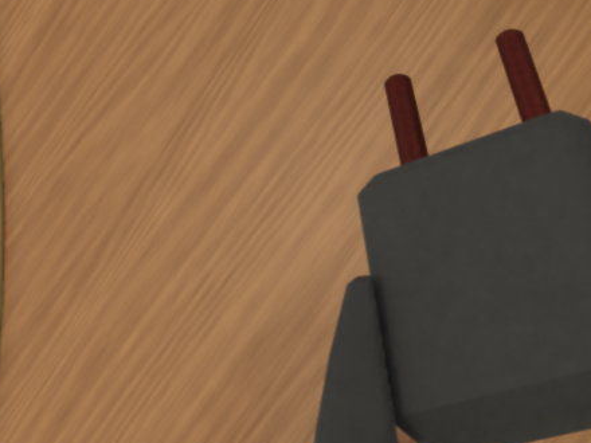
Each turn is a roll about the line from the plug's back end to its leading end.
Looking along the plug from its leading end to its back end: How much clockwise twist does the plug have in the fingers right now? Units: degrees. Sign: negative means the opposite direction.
26.6
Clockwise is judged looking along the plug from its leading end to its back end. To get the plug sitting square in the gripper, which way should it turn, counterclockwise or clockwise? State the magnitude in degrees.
counterclockwise, 26.6°
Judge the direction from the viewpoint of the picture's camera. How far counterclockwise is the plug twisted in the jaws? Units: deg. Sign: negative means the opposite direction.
26.6
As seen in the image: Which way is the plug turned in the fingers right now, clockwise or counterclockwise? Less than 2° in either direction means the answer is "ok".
counterclockwise
